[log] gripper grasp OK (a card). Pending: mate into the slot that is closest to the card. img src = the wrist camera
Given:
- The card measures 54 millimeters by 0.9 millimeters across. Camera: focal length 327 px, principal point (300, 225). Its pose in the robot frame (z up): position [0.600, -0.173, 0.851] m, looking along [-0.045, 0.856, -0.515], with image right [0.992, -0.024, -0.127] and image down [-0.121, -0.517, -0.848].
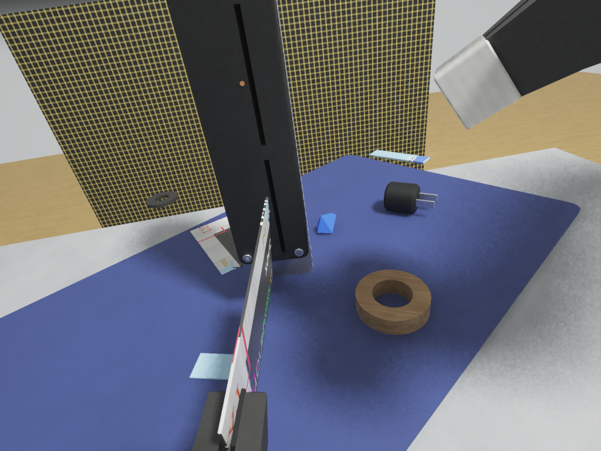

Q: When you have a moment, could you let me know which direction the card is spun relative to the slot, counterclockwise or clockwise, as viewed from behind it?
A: Clockwise

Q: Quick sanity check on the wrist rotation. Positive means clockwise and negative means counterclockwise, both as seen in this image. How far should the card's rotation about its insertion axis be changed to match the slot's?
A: -9°

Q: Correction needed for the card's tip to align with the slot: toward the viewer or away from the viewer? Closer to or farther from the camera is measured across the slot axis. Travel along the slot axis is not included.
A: Toward

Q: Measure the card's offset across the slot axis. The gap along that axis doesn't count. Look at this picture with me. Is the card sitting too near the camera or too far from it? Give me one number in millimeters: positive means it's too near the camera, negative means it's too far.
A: -5 mm

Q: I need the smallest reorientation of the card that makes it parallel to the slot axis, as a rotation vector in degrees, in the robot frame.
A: [-11, 0, 6]

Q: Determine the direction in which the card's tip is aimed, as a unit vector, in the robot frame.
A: [0.10, 0.98, 0.20]

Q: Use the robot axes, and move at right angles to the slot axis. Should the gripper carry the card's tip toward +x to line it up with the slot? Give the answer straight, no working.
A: Yes

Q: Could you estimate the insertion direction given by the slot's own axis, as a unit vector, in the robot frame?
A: [0.00, 1.00, 0.00]

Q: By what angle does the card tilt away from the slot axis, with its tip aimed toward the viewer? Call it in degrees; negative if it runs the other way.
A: 12
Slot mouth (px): (275, 210)
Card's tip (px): (269, 241)
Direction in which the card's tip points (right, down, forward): [0.05, -0.68, 0.73]
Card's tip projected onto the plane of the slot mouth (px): (272, 217)
